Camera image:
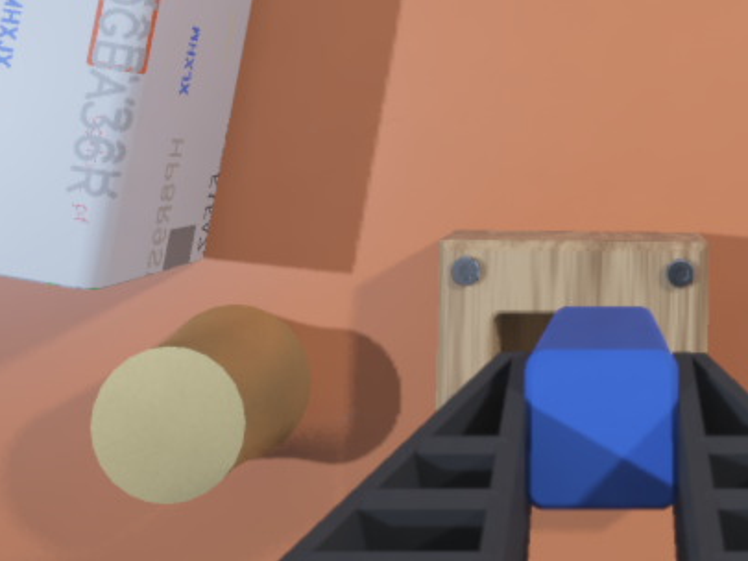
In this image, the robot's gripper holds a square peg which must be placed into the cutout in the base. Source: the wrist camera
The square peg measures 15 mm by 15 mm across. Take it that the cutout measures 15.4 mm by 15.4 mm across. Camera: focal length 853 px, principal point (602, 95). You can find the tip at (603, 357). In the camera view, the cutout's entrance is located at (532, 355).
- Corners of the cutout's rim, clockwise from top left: (491, 313), (574, 313), (573, 397), (490, 396)
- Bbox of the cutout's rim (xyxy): [490, 313, 574, 397]
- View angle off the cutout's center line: 14°
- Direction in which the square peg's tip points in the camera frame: [0.01, 0.15, 0.99]

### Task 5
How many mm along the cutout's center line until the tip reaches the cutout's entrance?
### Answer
Can't tell exactly when looking along the axis: probably 20 to 38 mm. A side view would settle it.
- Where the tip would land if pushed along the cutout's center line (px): (603, 315)

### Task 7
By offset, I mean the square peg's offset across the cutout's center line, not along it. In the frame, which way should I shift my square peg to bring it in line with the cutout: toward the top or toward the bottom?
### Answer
bottom

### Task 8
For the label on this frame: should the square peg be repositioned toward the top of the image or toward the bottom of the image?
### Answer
Bottom

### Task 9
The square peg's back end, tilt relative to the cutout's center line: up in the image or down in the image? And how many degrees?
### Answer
5° up
